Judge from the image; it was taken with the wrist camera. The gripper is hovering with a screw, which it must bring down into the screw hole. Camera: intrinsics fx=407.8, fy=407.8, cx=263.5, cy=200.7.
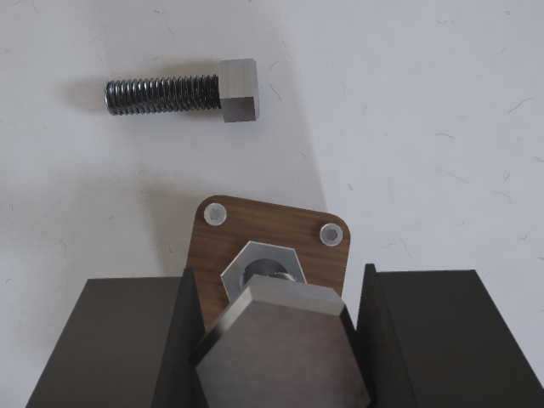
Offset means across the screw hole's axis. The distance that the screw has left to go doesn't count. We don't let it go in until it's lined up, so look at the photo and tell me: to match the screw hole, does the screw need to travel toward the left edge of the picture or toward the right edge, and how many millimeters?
Toward the left edge, 3.7 mm
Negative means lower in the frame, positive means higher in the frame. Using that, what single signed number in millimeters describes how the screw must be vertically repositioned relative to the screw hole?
+1.4 mm
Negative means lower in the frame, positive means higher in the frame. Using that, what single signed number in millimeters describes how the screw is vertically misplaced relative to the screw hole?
-1.4 mm
